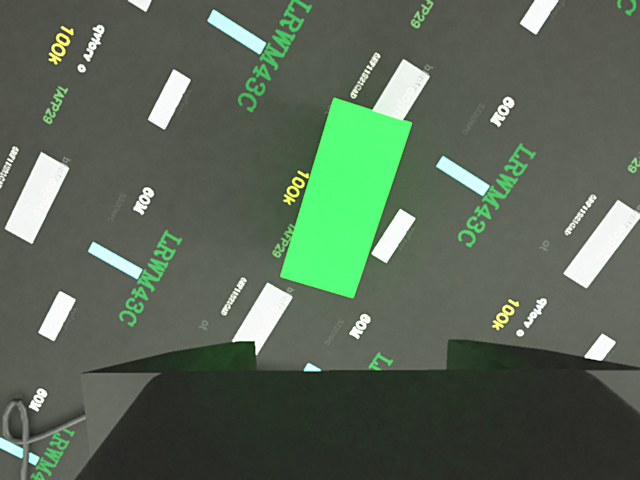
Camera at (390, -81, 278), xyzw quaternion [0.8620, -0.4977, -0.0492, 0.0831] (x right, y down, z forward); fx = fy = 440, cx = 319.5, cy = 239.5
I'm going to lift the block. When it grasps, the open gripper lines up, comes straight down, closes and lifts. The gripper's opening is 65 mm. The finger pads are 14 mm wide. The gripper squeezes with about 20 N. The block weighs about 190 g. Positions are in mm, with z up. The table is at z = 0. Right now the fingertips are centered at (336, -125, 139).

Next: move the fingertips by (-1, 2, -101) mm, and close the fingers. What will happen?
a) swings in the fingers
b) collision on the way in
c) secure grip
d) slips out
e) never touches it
c

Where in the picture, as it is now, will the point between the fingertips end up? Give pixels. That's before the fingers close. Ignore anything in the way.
(335, 277)

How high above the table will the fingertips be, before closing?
38 mm

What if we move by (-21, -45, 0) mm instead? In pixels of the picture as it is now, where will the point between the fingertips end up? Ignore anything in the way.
(428, 464)

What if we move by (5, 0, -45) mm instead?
(350, 303)
